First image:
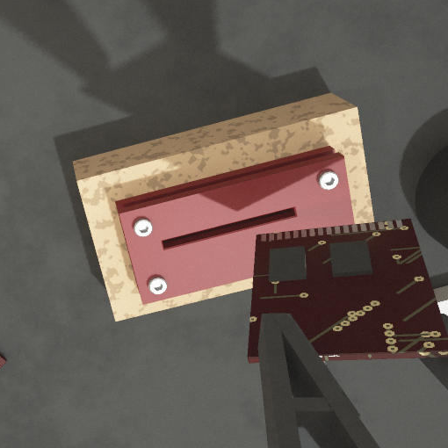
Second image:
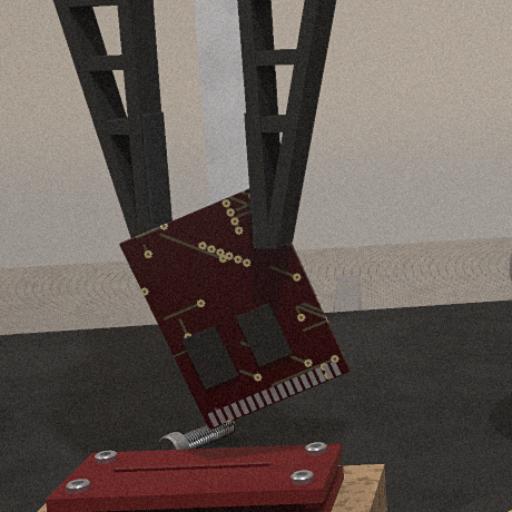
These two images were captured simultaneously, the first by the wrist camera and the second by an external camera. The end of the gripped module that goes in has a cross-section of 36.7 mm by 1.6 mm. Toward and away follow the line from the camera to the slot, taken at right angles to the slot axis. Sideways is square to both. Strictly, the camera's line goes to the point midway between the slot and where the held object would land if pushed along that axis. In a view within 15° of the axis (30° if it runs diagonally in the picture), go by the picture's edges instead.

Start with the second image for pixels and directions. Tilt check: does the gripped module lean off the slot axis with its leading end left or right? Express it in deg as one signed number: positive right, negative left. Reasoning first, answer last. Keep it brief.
Leading end at [280, 400]
30 mm back along its center line: [227, 288]
If it were straight, that would be at [271, 278]
The difference has a component of 44.8 px left
At about 4.33 px/mm, that's 44.8 / 4.33 = 10.3 mm
Its tail end leans asin(10.3 / 30) = 20° that way, so its leading end points right
Answer: 20
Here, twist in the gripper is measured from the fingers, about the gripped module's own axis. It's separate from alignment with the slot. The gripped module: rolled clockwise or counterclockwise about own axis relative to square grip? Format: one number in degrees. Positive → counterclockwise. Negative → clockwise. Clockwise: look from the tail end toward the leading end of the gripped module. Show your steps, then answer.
Across its leading end, its midline runs from [210, 429] to [350, 371]
Square in the fingers, that would run from [219, 419] to [343, 380]
So it's rolled about 19° counterclockwise
Answer: 19
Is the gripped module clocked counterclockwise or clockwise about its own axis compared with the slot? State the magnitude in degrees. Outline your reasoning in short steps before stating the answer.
Across its leading end, its midline runs from [210, 429] to [350, 371]
Matched to the slot, that would run from [210, 428] to [350, 372]
So it's rolled about 2° counterclockwise
Answer: 2° counterclockwise
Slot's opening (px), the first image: [228, 228]
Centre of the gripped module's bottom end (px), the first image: [330, 229]
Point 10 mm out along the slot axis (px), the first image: [239, 244]
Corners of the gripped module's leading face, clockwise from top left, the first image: [256, 234], [410, 217], [411, 223], [257, 239]
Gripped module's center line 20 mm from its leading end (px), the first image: [335, 272]
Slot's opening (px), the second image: [191, 467]
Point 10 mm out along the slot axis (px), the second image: [188, 427]
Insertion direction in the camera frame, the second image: [0.04, 0.99, 0.14]
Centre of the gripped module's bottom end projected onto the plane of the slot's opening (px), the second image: [284, 462]
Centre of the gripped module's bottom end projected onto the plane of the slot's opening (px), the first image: [307, 205]
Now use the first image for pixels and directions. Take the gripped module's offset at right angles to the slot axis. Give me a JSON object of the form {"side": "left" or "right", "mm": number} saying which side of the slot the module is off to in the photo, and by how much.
{"side": "right", "mm": 20.5}
